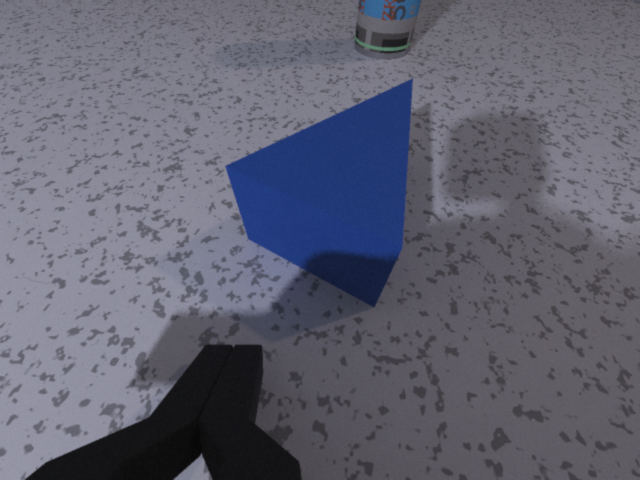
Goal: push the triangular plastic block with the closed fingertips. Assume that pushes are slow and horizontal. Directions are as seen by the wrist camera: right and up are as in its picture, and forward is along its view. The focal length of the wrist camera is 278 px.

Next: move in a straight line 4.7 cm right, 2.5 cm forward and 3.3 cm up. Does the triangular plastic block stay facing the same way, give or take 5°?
No.

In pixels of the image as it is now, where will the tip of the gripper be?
(362, 258)
